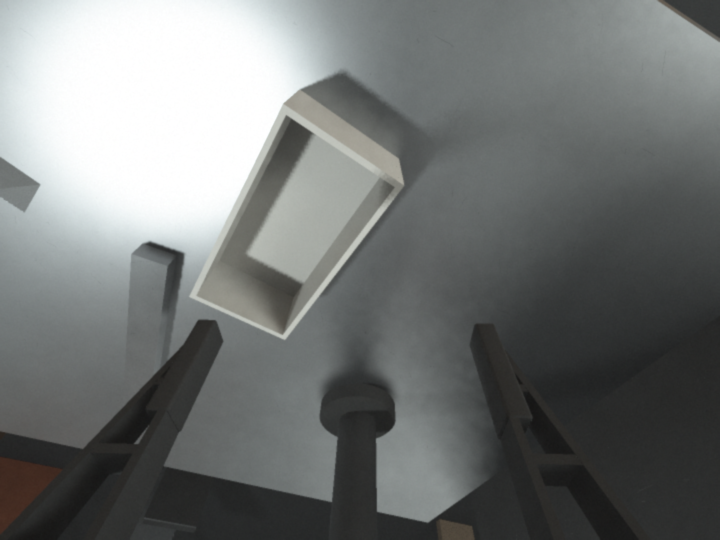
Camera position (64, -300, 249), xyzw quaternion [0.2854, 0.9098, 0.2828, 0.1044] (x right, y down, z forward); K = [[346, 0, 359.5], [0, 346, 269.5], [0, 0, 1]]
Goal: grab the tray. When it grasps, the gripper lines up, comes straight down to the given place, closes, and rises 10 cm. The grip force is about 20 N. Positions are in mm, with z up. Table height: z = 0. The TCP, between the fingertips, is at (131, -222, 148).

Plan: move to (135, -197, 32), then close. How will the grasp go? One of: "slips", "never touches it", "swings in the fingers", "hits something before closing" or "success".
success

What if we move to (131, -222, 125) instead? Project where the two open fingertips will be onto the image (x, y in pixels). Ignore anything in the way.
(238, 295) and (459, 297)

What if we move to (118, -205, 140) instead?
(276, 328) and (511, 331)

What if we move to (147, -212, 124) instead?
(232, 320) and (438, 322)

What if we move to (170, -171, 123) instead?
(256, 379) and (435, 383)

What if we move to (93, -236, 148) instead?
(263, 266) and (556, 268)

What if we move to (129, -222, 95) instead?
(258, 258) and (450, 260)

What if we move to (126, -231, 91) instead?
(251, 240) and (446, 241)

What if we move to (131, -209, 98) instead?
(271, 280) and (460, 282)
